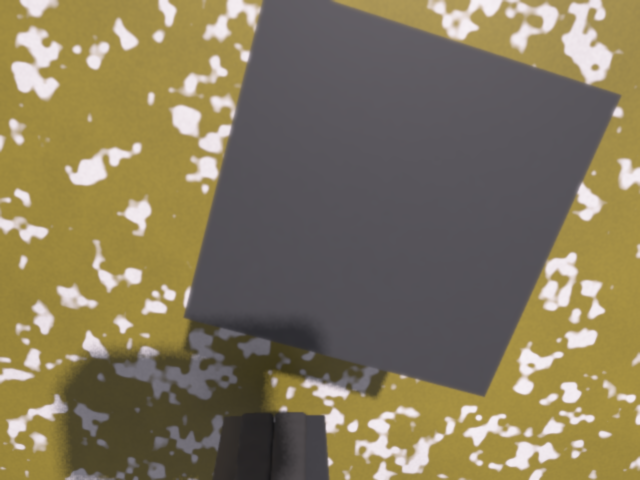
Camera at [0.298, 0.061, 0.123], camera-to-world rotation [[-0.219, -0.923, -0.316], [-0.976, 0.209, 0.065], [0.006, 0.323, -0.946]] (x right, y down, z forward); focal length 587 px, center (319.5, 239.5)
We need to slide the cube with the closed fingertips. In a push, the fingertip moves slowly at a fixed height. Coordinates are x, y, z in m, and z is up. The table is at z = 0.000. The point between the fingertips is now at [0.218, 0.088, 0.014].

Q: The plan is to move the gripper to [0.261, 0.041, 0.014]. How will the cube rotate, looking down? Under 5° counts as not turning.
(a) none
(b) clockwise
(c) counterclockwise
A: c

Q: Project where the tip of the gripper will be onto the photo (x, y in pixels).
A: [463, 215]

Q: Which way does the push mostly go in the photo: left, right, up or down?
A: up
